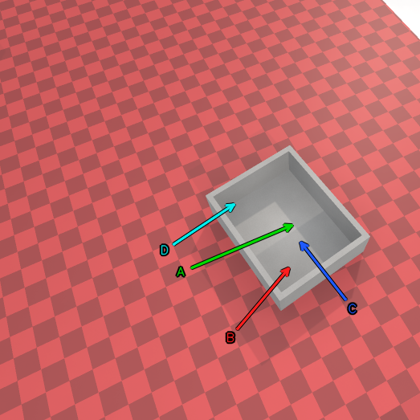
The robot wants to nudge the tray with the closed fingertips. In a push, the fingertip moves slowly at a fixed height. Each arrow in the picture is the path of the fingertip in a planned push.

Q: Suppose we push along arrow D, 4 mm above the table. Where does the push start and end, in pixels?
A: From (173, 244) to (233, 204)

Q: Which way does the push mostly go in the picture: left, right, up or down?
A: right

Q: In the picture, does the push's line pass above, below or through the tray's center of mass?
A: Above it

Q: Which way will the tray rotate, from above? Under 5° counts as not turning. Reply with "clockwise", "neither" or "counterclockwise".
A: clockwise
